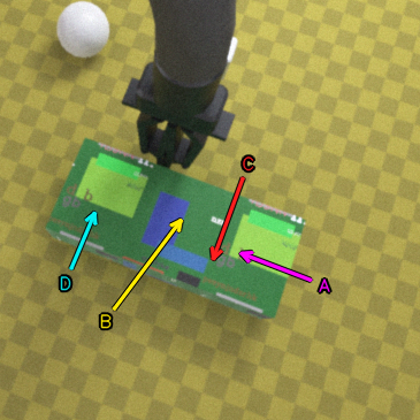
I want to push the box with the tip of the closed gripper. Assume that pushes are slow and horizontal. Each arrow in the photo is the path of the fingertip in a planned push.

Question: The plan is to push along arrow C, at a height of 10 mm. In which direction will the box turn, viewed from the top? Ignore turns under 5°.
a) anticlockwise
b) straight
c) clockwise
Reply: c
